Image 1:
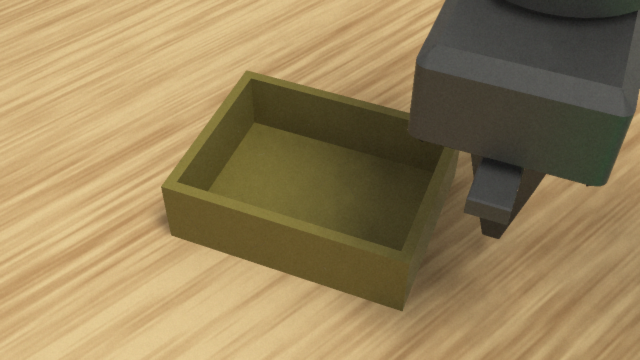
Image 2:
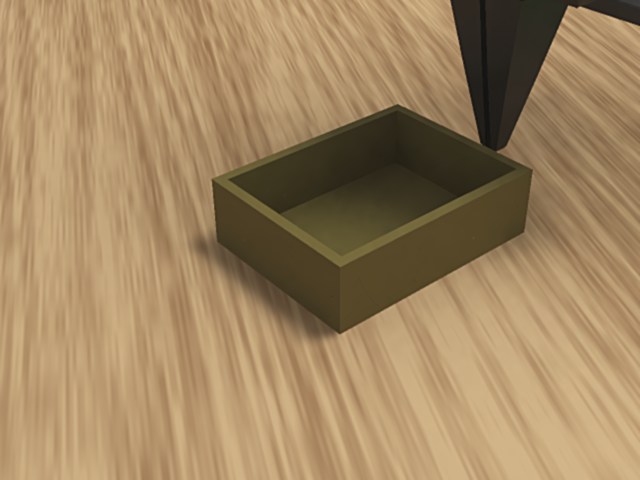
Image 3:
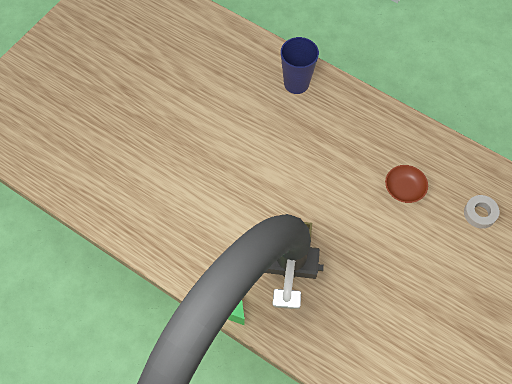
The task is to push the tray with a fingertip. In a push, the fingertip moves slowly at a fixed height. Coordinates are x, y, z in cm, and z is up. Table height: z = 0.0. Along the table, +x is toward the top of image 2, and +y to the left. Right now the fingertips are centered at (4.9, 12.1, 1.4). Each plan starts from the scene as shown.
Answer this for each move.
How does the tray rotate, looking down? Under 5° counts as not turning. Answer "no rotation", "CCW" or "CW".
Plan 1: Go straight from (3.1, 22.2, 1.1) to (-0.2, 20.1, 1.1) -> CCW
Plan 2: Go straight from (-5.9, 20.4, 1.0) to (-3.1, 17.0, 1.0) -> CCW
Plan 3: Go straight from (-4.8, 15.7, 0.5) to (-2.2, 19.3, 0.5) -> CW
